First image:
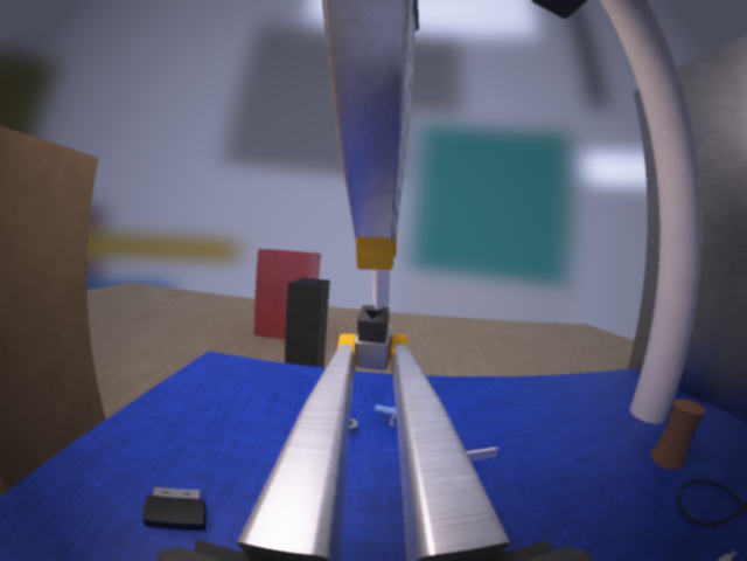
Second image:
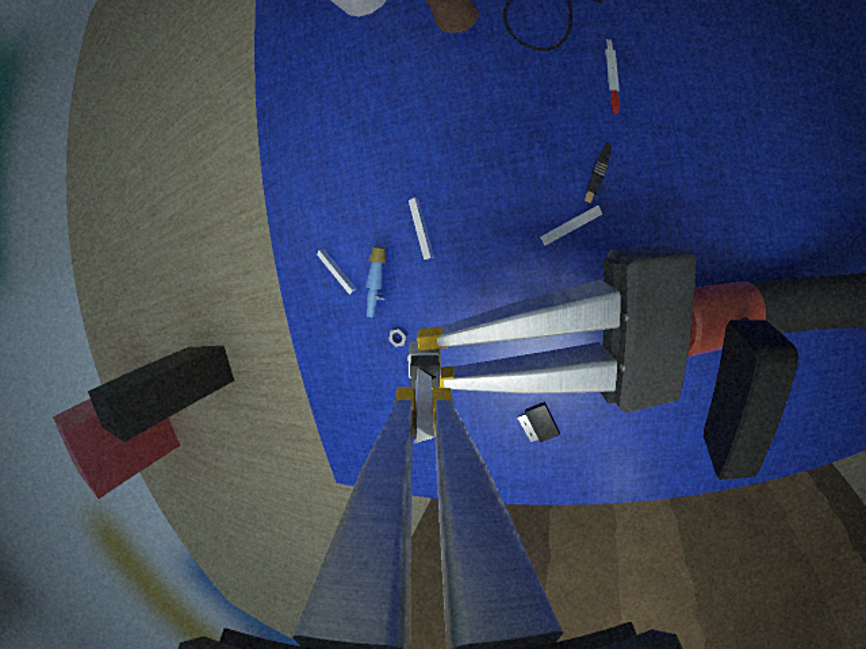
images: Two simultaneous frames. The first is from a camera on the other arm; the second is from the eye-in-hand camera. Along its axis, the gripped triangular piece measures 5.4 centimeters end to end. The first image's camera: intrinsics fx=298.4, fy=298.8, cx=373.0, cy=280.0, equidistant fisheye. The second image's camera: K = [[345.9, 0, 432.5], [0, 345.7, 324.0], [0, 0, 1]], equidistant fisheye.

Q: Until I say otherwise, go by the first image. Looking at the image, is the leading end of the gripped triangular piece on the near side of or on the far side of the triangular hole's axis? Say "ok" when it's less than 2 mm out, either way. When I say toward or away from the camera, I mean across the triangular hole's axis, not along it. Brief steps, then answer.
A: The first image: tip at (379, 306), triangular hole at (373, 312)
The second image: tip at (421, 375), triangular hole at (425, 377)
Let g be the gap along the axis, d the offset away from the first image's camera, and s the offset to the right in the first image
s ≈ 3.2 mm
In the first image it looks 3.5 mm out along the axis: 0.86 g + 0.51 d - 0.01 s = 3.5
In the second image it looks -1.8 mm across the axis (right is positive): -0.99 d - 0.14 s = -1.8
Solving: g = 3.3 mm, d = 1.4 mm
Answer: ok

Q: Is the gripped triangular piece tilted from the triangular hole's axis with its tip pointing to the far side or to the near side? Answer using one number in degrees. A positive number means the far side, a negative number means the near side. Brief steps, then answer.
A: Tip at (379, 306)
10 mm back along its center line: (379, 288)
If it were straight, that would be at (379, 288)
The difference has a component of 0.0 px to the far side
At about 0.87 px/mm, that's 0.0 / 0.87 = 0.0 mm
Its rear end leans asin(0.0 / 10) = 0° that way
Answer: 0

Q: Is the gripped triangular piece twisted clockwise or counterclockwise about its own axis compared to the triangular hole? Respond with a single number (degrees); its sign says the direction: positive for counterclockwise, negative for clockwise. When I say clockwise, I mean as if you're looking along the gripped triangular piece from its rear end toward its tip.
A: -8
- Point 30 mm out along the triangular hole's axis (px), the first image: (372, 258)
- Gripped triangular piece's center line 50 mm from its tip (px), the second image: (421, 430)
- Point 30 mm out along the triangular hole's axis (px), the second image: (425, 406)
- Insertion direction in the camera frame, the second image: [-0.03, -0.34, 0.94]
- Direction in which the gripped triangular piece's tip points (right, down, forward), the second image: [-0.03, -0.34, 0.94]
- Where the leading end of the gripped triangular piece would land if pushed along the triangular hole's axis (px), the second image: (421, 372)
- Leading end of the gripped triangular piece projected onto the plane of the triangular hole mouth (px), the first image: (379, 311)

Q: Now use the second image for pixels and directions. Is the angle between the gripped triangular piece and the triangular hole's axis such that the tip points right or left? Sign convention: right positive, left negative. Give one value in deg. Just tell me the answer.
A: 0
